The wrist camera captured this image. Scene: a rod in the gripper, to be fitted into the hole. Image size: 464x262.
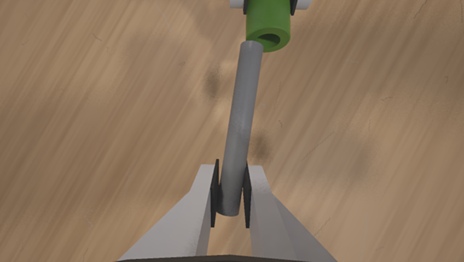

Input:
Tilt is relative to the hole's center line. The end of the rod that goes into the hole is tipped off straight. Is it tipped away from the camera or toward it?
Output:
toward
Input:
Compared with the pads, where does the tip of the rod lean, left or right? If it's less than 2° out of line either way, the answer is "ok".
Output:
right
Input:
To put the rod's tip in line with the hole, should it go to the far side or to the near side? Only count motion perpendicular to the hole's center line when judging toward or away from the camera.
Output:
far side
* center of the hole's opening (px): x=267, y=41
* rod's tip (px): x=251, y=46
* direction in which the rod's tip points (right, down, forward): [0.15, -0.99, 0.03]
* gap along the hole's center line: 2.8 mm
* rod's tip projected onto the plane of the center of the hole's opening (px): x=251, y=39
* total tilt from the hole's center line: 9°
